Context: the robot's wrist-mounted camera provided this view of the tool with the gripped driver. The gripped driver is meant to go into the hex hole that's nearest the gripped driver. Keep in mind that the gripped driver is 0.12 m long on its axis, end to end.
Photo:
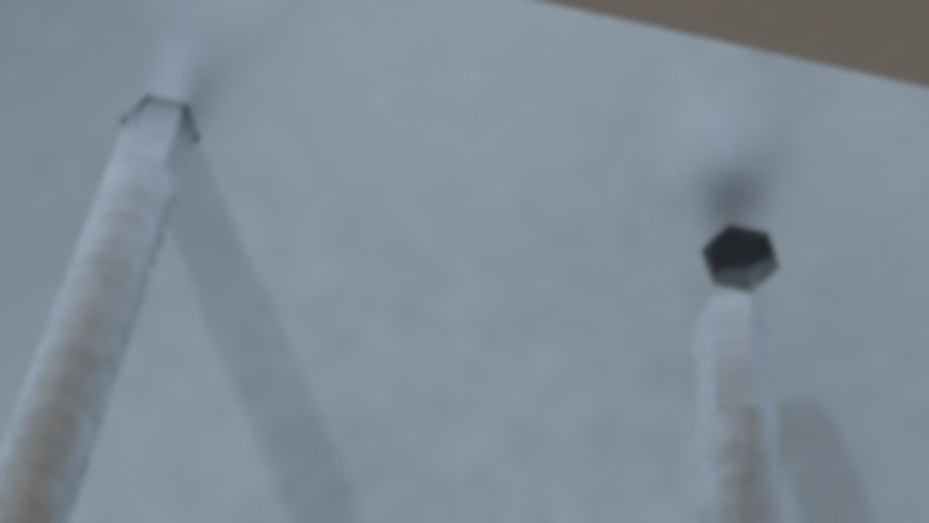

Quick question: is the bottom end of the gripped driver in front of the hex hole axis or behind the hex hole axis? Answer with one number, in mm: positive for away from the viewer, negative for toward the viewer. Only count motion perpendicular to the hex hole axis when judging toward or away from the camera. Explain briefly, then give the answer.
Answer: Tip at [731, 322], hex hole at [740, 258]
Gap along the axis ≈ 6.0 mm
Pushed straight in, it lands at [730, 257]
Its miss has a component of 1.3 px toward the viewer
Scale that way ≈ 18.01 px/mm
Offset = 1.3 / 18.01 = 0.1 mm
=> -0.1

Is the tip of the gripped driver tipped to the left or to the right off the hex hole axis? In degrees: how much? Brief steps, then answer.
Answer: Tip at [731, 322]
10 mm back along its center line: [738, 440]
If it were straight, that would be at [734, 444]
The difference has a component of 3.8 px to the right
At about 22.66 px/mm, that's 3.8 / 22.66 = 0.2 mm
Its tail end leans asin(0.2 / 10) = 1° that way, so its tip points to the left
=> Left, 1 degree

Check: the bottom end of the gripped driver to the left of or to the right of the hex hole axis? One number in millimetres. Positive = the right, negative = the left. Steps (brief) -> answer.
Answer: Tip at [731, 322], hex hole at [740, 258]
Gap along the axis ≈ 6.0 mm
Pushed straight in, it lands at [730, 257]
Its miss has a component of 10.4 px to the left
Scale that way ≈ 20.32 px/mm
Offset = 10.4 / 20.32 = 0.5 mm
=> -0.5

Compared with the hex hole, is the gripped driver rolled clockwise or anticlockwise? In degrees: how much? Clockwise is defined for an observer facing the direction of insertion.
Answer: Anticlockwise, 16 degrees

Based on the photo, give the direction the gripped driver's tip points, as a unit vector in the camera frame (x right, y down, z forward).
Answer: [0.02, -0.27, 0.96]
